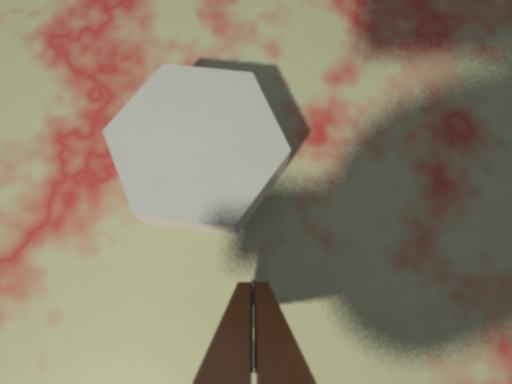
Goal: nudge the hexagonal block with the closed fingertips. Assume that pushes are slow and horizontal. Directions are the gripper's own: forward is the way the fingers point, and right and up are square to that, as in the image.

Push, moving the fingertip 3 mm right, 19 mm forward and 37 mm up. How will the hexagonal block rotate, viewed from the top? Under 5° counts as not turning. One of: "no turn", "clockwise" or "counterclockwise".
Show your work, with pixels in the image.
The push goes from [253, 299] to [261, 179].
In the image, it goes mostly up.
The center of mass is at [200, 151].
The push's line passes right of the center of mass.
Pushing up, right of the center of mass, turns it counterclockwise.
Answer: counterclockwise

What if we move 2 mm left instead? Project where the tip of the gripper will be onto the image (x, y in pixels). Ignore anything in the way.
[247, 299]
